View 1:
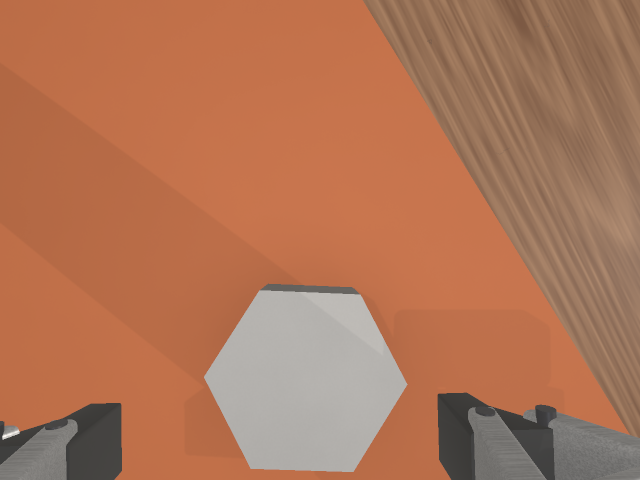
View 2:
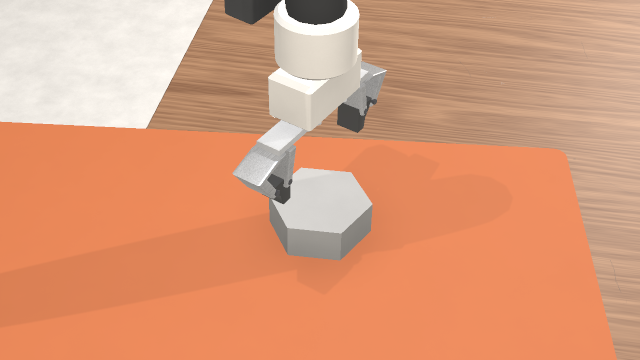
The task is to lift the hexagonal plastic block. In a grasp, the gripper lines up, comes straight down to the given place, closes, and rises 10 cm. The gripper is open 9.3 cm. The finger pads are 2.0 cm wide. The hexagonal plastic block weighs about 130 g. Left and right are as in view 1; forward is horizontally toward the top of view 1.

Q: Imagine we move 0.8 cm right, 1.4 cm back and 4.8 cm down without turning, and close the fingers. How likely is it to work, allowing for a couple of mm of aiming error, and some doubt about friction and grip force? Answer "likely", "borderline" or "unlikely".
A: borderline

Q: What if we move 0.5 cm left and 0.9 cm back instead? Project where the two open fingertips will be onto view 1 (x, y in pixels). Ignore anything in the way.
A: (103, 469) and (421, 458)

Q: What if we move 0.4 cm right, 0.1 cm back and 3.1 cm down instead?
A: (173, 399) and (419, 392)
